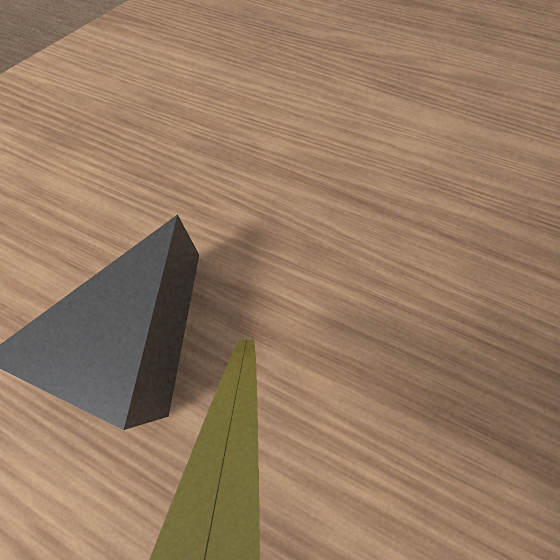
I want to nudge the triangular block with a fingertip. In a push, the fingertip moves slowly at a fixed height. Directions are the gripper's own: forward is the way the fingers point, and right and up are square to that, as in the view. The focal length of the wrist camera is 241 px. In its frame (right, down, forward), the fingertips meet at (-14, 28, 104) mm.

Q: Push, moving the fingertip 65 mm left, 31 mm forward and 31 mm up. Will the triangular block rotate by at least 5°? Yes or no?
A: Yes
